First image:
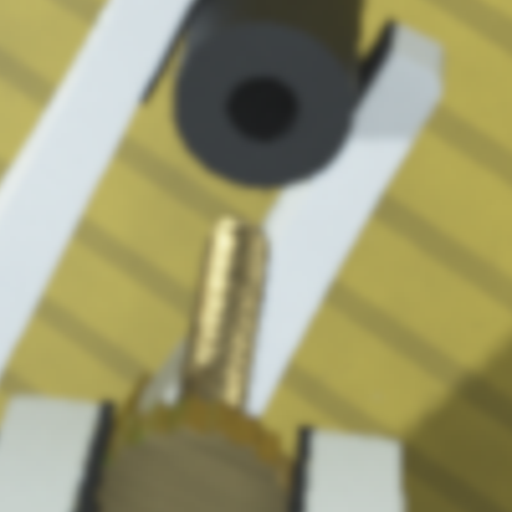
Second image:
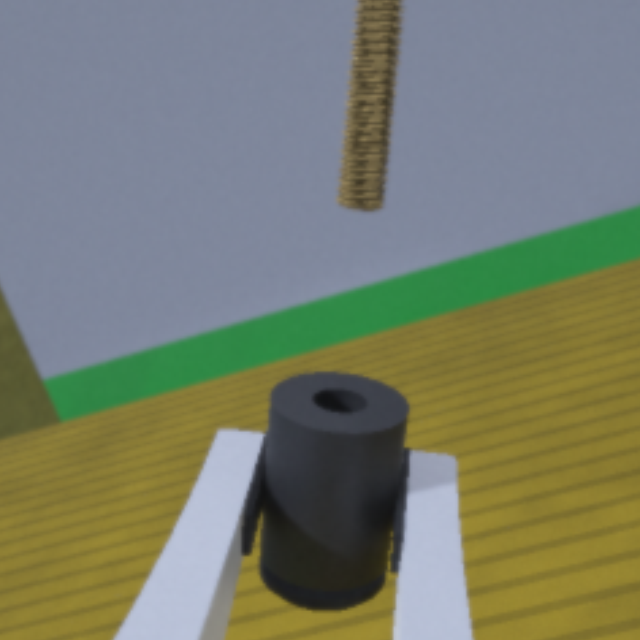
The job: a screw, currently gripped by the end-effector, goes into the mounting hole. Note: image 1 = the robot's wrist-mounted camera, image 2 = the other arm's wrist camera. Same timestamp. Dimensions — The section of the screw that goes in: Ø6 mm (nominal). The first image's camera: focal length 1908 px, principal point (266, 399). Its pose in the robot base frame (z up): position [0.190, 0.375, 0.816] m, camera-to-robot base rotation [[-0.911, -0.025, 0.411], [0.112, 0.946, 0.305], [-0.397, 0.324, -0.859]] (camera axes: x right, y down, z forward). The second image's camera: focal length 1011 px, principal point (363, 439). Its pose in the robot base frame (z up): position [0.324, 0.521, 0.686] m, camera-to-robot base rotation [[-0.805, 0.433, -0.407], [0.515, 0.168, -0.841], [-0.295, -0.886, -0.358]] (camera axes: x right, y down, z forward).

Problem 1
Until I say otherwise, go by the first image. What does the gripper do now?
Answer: It's lined up and straight, so slide it straight in.
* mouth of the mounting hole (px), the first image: (262, 109)
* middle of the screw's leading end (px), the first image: (239, 245)
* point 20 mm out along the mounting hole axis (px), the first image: (245, 209)
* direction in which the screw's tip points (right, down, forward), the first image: [0.08, -0.58, 0.81]
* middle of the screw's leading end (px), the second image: (360, 204)
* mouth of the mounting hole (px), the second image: (339, 400)
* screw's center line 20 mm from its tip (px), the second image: (378, 27)
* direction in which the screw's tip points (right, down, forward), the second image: [-0.10, 0.88, 0.46]
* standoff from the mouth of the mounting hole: 26.3 mm
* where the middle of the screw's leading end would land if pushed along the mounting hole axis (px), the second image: (339, 400)
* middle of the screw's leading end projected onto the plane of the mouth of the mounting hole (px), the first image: (262, 109)
